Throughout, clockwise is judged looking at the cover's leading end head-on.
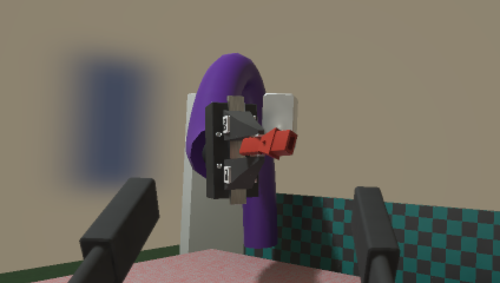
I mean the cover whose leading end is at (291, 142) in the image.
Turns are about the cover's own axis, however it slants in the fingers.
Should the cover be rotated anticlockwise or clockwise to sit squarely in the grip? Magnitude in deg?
anticlockwise, 23°
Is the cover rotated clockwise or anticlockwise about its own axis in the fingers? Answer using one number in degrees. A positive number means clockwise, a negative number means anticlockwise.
23
